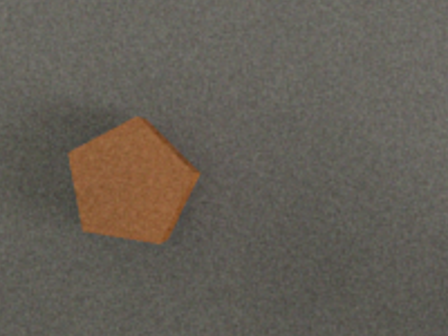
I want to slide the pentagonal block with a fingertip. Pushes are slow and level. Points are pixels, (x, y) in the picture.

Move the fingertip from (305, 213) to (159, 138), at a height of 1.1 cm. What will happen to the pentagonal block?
It slides, and turns counterclockwise by about 35° (seen from above).
